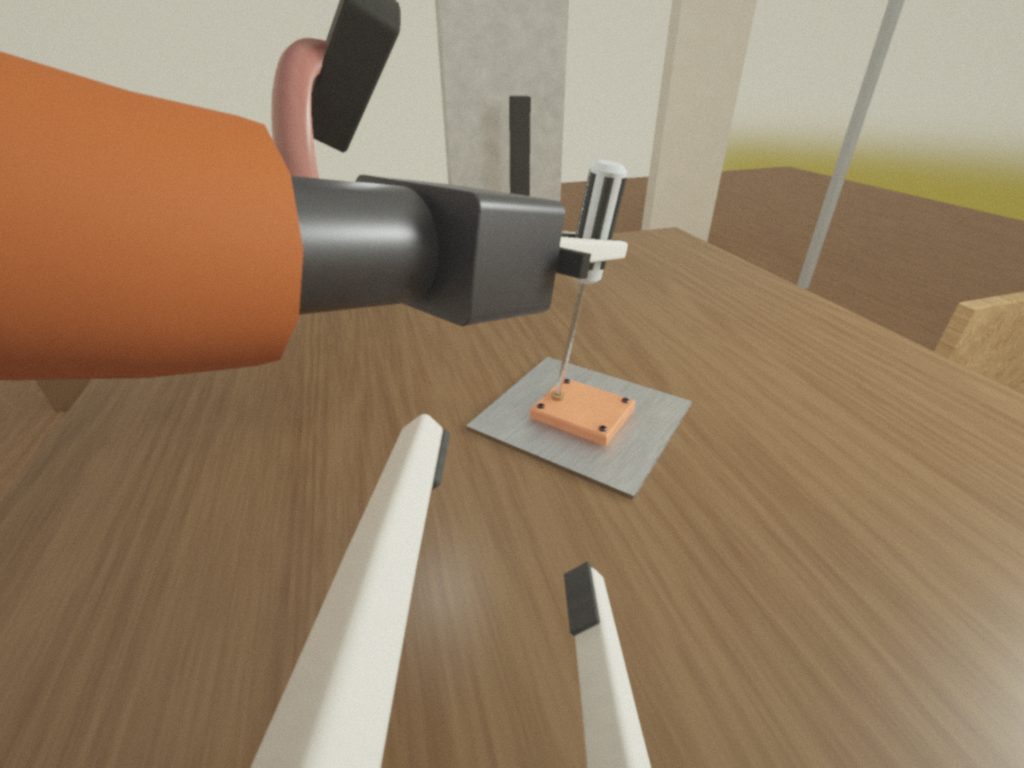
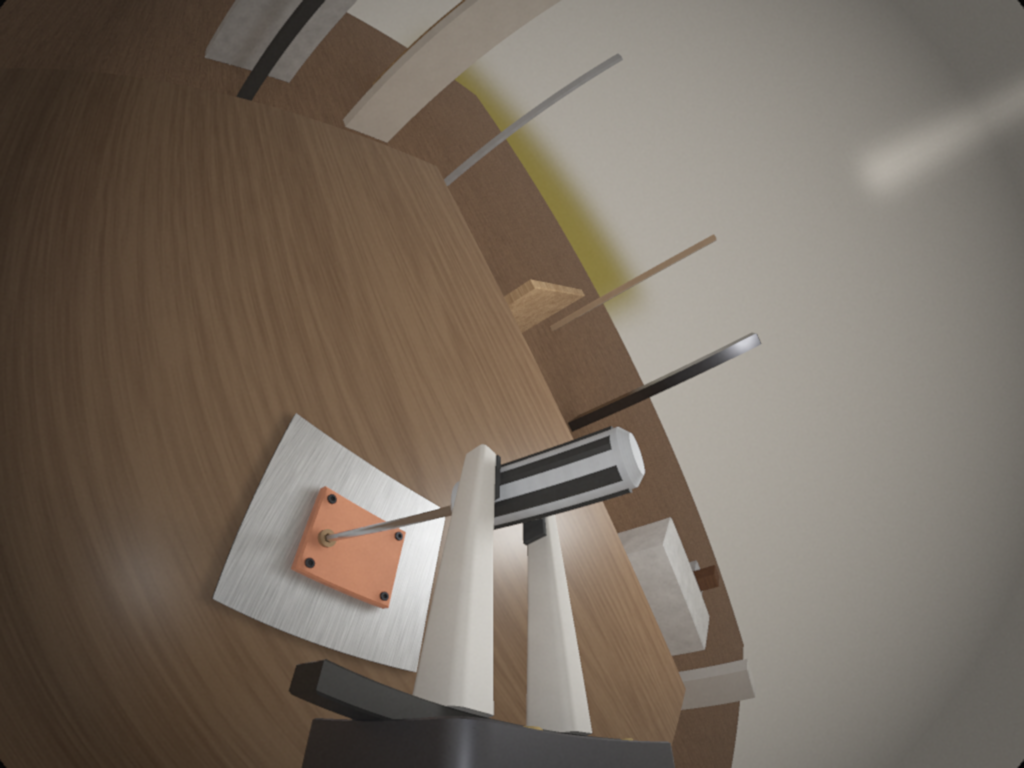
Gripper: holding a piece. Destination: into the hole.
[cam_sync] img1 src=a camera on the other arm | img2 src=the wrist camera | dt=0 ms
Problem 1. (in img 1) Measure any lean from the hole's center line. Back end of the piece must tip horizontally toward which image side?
Left
